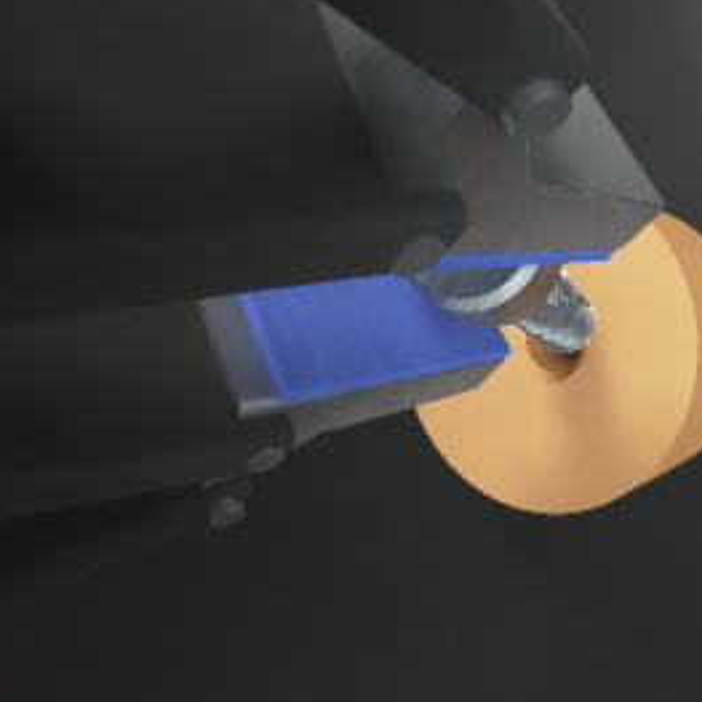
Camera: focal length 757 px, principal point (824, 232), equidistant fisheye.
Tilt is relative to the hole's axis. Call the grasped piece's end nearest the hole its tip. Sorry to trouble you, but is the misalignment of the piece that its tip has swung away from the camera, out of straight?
Yes
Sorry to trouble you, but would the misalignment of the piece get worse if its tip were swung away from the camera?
Yes
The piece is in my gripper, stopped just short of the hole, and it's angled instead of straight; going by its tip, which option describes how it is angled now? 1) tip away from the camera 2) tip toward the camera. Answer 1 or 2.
1
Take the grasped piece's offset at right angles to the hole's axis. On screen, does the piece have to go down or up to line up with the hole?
Down
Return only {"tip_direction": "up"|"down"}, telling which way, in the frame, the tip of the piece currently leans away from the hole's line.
{"tip_direction": "down"}
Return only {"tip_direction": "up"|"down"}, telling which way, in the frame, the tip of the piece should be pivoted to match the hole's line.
{"tip_direction": "up"}
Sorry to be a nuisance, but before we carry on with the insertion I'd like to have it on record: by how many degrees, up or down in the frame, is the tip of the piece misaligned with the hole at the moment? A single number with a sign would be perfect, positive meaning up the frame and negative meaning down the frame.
-9.2°
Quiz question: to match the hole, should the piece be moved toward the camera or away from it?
Away from it
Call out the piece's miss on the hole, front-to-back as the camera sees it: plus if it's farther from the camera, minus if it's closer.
-5 mm
